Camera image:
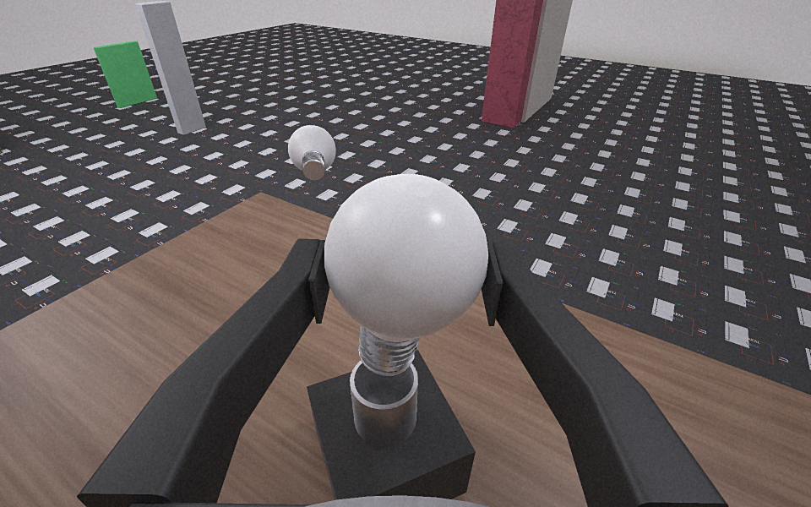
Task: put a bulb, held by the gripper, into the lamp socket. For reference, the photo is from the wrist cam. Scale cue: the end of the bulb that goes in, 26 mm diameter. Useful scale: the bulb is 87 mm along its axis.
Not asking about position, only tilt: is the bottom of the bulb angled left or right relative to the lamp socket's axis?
Left
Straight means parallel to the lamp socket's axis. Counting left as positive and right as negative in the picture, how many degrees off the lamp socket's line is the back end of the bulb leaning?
-8°
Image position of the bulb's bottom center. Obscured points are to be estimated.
x=386, y=351
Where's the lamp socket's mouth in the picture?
x=384, y=378
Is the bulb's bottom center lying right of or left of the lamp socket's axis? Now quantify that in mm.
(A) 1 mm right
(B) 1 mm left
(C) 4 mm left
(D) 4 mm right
A
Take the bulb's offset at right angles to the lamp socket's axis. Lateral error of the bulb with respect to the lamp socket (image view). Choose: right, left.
Right
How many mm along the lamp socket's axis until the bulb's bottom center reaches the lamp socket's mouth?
10 mm
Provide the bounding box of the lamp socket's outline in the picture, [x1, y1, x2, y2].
[354, 354, 413, 404]
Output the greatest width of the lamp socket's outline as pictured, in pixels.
60 px
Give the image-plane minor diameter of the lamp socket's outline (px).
50 px
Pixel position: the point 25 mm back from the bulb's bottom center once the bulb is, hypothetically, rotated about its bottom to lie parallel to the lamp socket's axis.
x=385, y=312
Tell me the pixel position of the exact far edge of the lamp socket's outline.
x=383, y=354
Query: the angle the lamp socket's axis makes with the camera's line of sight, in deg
36 degrees
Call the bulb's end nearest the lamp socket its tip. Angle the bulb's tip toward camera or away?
toward
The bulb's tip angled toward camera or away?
away
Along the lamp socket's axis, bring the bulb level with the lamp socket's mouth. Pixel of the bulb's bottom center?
x=386, y=366
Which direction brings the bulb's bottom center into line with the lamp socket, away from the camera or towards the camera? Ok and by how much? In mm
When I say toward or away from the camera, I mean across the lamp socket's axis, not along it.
Towards, 6 mm
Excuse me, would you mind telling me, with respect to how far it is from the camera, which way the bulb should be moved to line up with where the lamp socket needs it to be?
Nearer the camera
